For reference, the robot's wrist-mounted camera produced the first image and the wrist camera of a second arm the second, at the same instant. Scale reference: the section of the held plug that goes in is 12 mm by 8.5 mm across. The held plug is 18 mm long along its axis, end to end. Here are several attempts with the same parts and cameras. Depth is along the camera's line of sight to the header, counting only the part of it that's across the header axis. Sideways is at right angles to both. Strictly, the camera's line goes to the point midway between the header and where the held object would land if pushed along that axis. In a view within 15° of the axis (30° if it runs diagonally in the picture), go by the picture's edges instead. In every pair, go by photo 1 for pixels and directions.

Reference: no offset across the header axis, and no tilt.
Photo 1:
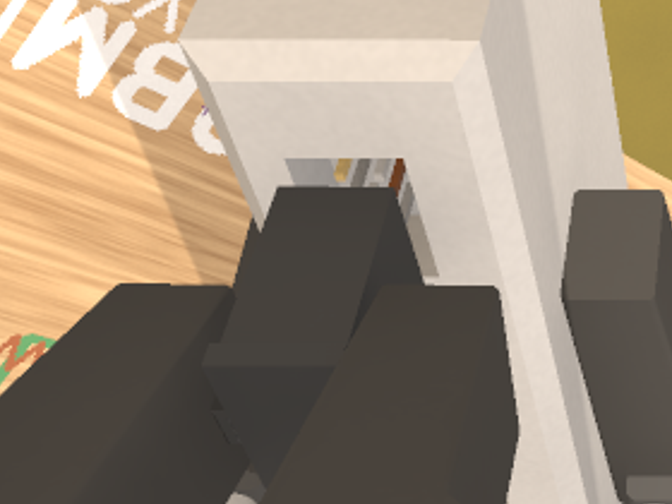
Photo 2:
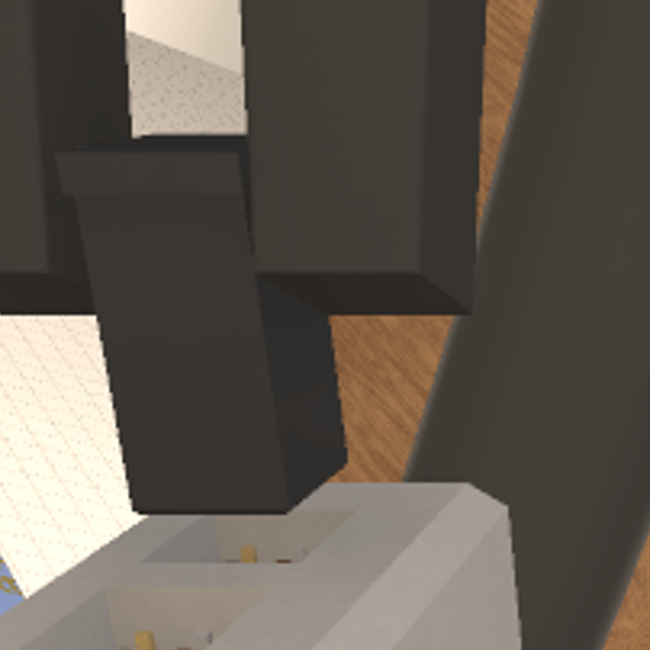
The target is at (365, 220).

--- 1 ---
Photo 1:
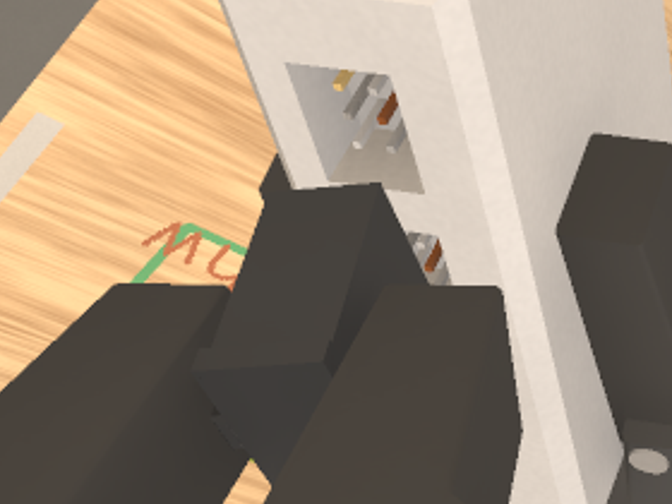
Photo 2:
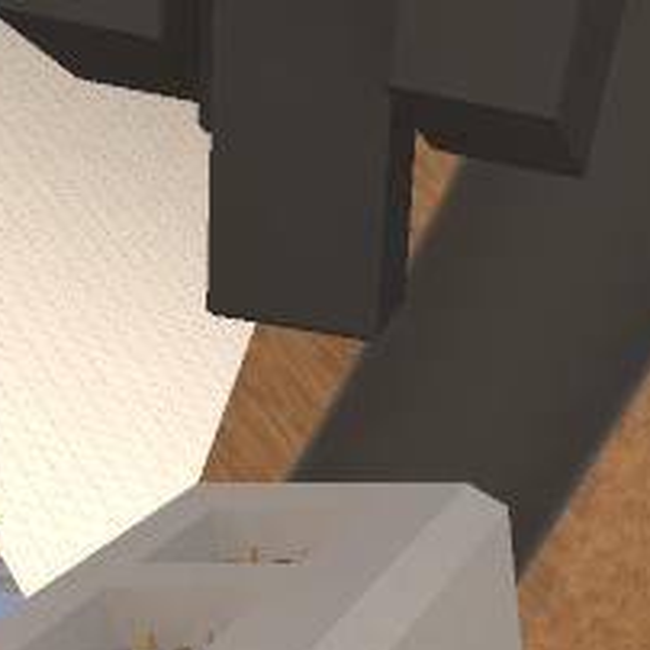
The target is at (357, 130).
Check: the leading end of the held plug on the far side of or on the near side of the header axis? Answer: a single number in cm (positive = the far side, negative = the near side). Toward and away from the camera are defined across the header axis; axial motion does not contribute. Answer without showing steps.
-0.3
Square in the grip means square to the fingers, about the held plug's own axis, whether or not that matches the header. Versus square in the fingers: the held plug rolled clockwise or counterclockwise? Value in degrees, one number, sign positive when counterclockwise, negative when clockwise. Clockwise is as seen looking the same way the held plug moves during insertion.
+7
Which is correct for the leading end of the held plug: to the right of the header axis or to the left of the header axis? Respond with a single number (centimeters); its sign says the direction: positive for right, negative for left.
+0.4
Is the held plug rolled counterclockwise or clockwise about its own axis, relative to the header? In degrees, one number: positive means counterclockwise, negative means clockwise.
+7
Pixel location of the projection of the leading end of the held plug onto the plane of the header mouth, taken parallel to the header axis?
(416, 138)

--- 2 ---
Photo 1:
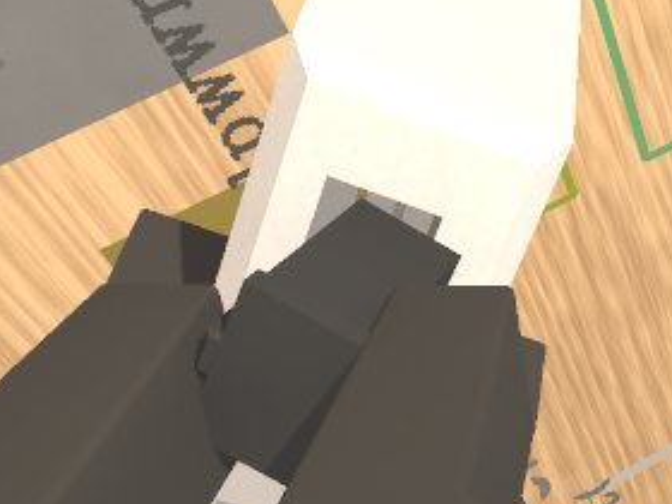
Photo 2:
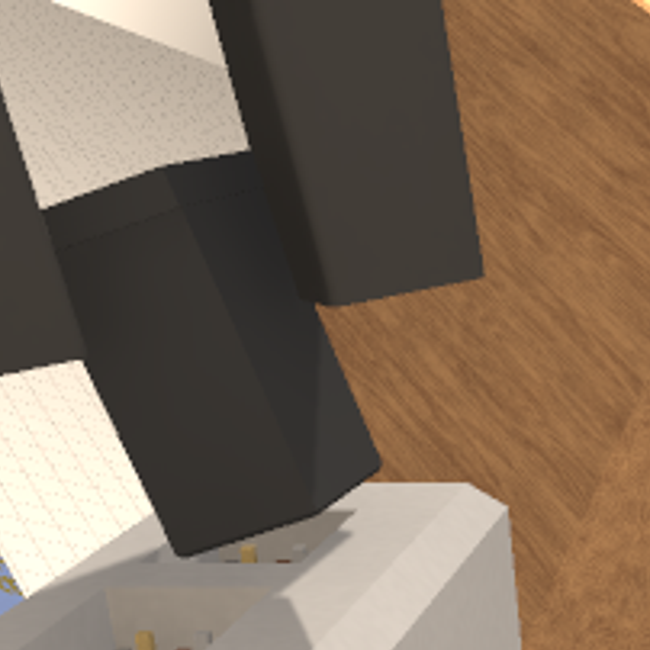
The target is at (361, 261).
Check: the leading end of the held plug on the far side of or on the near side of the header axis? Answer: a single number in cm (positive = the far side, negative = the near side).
+0.1
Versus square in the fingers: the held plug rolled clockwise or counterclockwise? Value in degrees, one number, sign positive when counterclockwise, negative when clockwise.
-30
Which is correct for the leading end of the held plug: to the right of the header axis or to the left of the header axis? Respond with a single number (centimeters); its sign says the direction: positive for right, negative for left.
+0.2
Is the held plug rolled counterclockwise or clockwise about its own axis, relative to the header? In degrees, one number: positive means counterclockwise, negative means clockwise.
-2
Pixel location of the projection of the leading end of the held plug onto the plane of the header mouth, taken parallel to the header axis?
(388, 277)

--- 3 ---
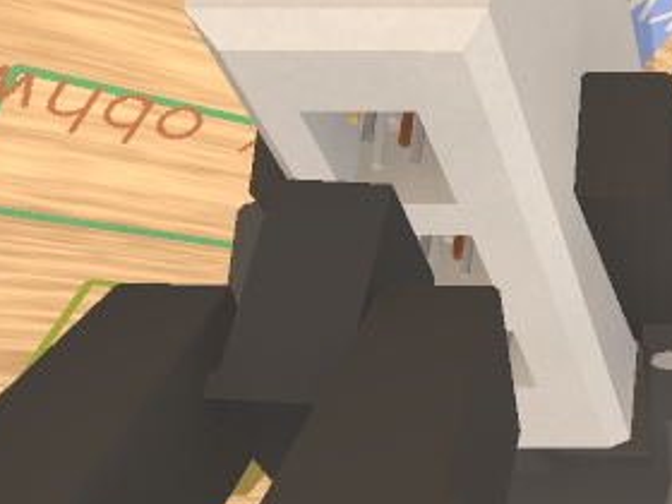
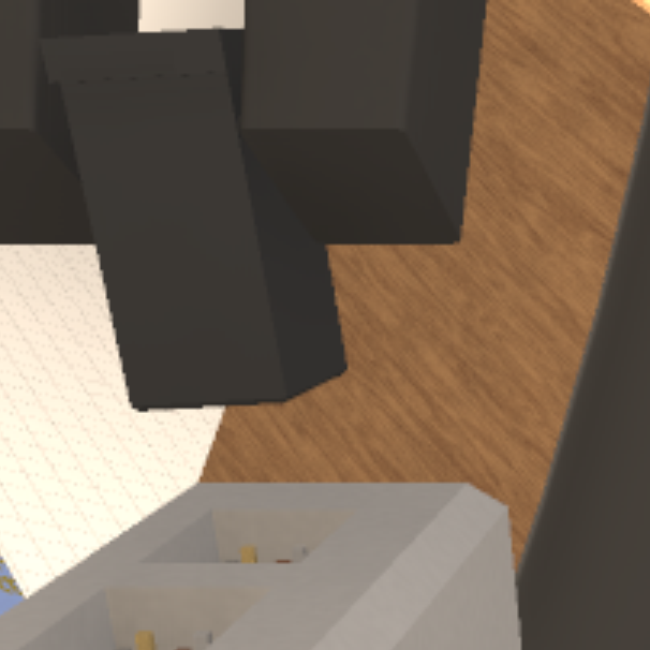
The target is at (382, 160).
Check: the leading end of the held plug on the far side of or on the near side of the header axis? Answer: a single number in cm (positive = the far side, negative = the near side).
-0.2
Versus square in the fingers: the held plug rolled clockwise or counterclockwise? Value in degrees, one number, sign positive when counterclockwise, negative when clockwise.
0
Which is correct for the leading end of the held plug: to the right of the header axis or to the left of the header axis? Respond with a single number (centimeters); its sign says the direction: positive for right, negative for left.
-0.1
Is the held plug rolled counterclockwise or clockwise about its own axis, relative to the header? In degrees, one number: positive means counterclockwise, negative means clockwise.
0
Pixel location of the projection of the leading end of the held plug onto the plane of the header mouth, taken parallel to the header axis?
(373, 142)

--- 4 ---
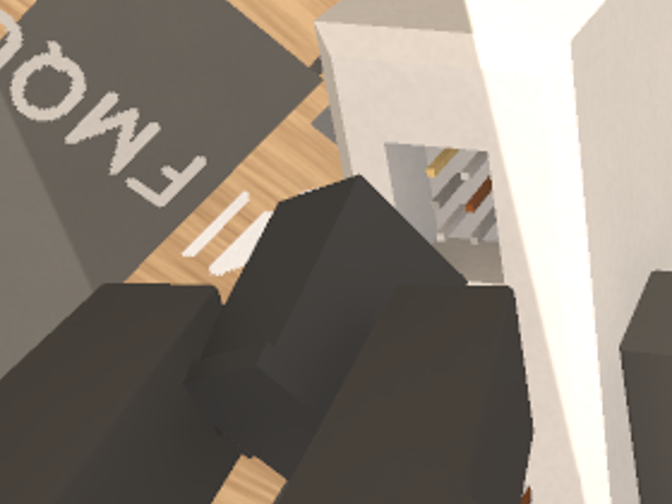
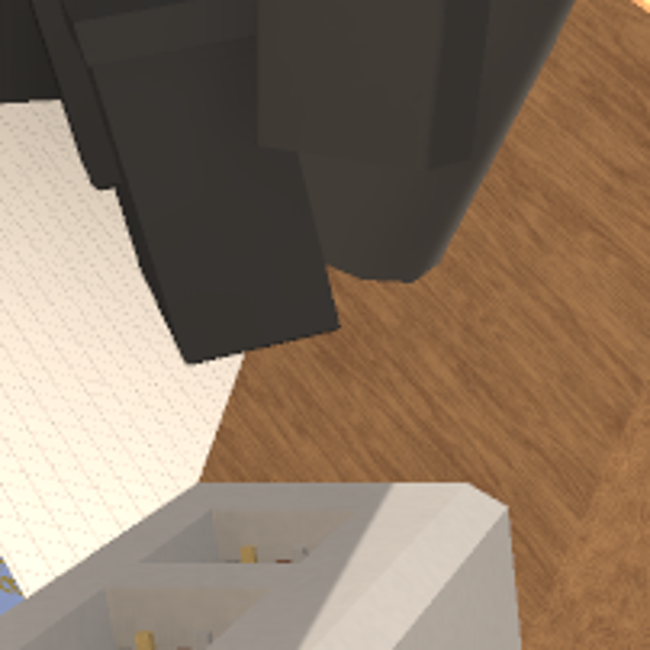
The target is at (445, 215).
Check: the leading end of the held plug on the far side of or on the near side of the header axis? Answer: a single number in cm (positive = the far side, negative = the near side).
-0.3
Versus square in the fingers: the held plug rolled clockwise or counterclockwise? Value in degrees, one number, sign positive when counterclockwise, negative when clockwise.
+29
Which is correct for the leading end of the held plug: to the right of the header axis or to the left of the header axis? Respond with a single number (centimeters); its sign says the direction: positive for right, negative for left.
-0.3
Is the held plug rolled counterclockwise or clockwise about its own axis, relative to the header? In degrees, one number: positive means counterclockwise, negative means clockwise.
+27
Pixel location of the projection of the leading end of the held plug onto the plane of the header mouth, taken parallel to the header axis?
(437, 170)

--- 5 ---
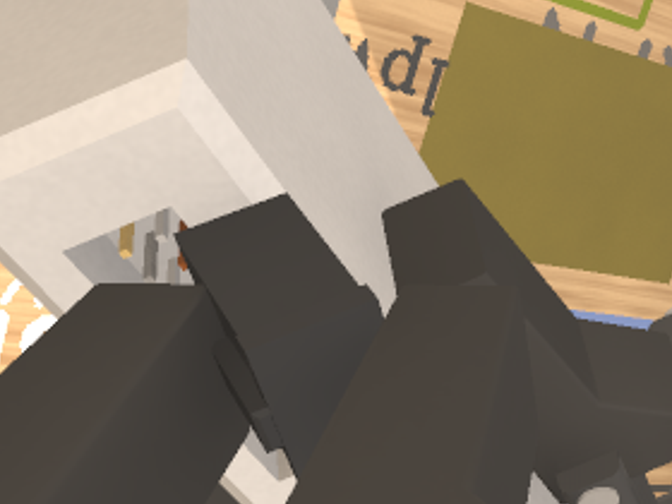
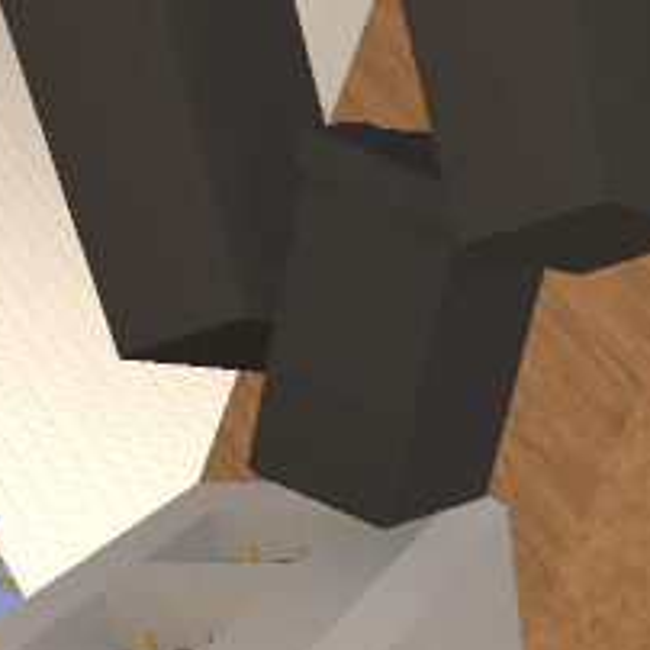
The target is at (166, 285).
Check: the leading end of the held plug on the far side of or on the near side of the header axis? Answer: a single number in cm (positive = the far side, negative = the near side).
-0.4
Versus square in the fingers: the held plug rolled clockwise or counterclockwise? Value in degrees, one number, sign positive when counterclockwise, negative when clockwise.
+3
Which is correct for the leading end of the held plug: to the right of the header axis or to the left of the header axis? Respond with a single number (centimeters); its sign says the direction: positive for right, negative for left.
+0.6
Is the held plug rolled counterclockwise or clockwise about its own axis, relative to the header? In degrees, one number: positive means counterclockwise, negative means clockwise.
-15
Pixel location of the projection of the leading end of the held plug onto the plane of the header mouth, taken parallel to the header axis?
(255, 254)
